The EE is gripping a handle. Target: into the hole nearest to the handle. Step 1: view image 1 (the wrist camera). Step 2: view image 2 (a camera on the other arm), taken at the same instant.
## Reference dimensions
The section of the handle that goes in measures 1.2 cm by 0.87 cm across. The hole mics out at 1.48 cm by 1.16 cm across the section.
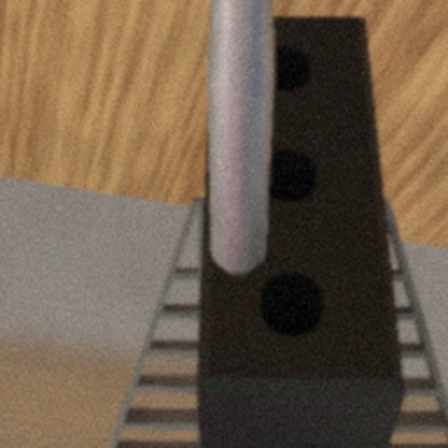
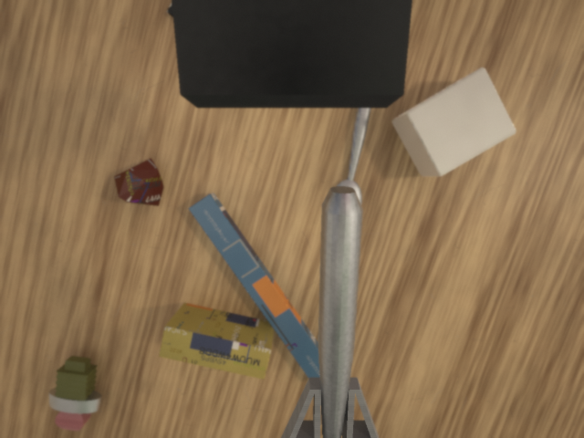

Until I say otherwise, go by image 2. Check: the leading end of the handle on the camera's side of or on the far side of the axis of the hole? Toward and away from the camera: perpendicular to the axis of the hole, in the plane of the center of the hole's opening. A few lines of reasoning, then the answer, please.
Image 2: leading end at (342, 189), hole at (297, 107)
Image 1: leading end at (238, 258), hole at (291, 303)
Let g be the gap along the axis, d the offset away from image 2's camera, and s the offset to the right in image 2
s ≈ 10.1 mm
In image 2 it looks 17.4 mm out along the axis: 1.0 g - 0.01 d = 17.4
In image 1 it looks 6.8 mm out along the axis: 0.6 g + 0.79 d - 0.14 s = 6.8
Solving: g = 17.4 mm, d = -2.8 mm
Answer: Camera's side

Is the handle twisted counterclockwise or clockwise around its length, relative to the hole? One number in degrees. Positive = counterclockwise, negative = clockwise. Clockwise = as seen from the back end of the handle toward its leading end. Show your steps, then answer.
Across its leading end, its midline runs from (330, 189) to (354, 189)
Matched to the hole, that would run from (330, 189) to (354, 189)
So it's rolled about 0°
Answer: 0

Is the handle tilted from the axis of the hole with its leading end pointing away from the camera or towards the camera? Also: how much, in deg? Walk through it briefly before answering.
Leading end at (342, 189)
50 mm back along its center line: (334, 375)
If it were straight, that would be at (334, 375)
The difference has a component of 0.1 px towards the camera
At about 2.75 px/mm, that's 0.1 / 2.75 = 0.0 mm
Its back end leans asin(0.0 / 50) = 0° that way
Answer: 0°
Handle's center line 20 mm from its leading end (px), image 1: (239, 172)
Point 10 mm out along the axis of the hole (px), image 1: (294, 269)
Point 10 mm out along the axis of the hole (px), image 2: (297, 154)
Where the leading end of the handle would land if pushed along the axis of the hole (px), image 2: (346, 107)
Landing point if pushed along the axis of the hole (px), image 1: (238, 318)

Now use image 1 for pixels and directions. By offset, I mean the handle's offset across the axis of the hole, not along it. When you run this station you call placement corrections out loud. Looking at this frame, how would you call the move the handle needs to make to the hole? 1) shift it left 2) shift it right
2
